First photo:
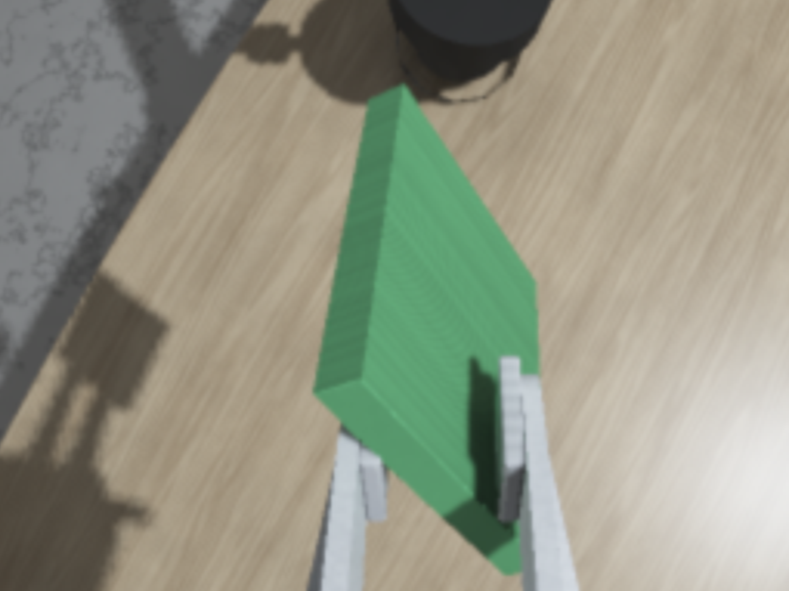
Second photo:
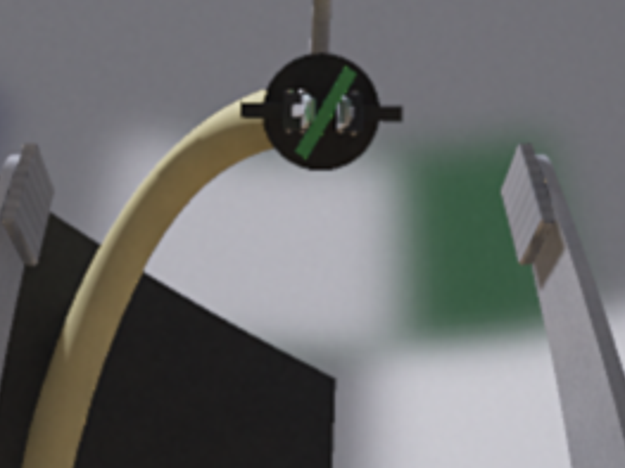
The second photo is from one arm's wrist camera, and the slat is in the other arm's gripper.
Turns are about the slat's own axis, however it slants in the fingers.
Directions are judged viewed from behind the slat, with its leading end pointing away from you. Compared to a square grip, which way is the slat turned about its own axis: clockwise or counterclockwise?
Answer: counterclockwise
